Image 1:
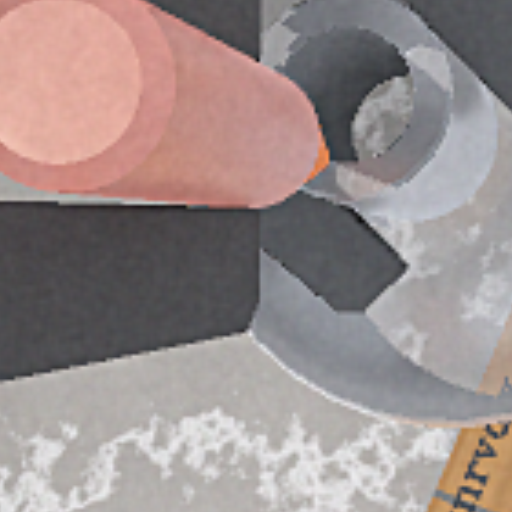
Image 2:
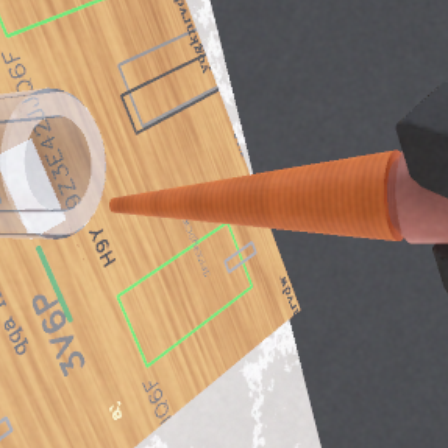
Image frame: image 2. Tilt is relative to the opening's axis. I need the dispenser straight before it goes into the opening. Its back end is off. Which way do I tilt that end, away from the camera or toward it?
Toward the camera.

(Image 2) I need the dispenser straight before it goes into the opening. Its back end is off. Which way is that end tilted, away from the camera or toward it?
Away from the camera.

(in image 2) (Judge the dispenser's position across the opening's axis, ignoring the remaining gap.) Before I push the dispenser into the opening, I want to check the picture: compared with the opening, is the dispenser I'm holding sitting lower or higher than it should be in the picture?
lower

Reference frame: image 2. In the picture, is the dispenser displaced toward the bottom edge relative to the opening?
Yes

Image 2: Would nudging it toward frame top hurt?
No

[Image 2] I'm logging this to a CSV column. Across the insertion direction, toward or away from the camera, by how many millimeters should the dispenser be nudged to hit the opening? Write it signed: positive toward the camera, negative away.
2.7

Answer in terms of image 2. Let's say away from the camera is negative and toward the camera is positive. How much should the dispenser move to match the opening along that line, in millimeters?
+2.7 mm
